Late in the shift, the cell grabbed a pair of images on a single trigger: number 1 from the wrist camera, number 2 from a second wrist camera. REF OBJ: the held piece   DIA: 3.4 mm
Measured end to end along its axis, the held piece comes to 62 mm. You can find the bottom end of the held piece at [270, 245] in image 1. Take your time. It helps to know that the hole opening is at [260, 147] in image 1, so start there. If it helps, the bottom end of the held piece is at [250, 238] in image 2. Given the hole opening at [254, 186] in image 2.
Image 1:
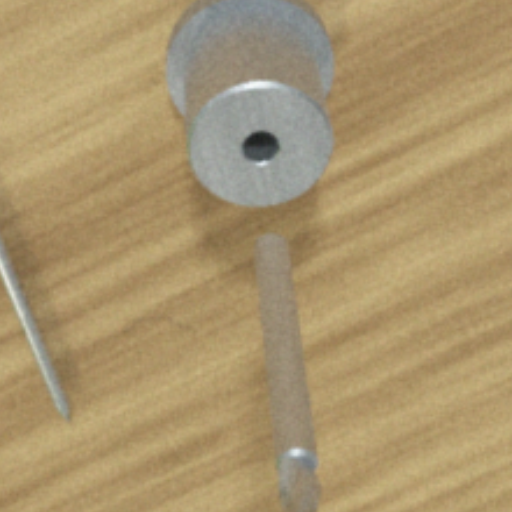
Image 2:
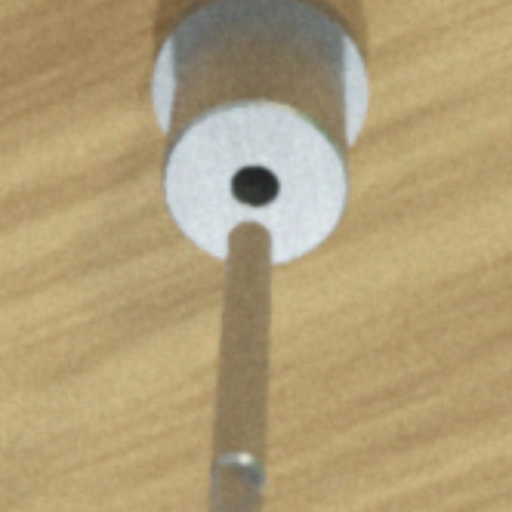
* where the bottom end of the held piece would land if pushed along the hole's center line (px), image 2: [254, 153]
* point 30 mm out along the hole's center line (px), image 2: [242, 424]
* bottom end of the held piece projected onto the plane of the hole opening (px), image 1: [261, 172]
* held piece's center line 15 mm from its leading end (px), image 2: [244, 356]
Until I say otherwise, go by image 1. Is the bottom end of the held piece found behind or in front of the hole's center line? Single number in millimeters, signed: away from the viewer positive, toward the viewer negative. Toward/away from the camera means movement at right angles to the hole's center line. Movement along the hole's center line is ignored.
3.1
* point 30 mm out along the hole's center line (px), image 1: [285, 341]
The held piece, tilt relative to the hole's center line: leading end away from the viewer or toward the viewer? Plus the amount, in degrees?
2° toward
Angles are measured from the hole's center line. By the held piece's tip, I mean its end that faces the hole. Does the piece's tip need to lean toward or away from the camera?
It needs to lean away from the camera.
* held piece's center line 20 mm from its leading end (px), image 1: [288, 396]
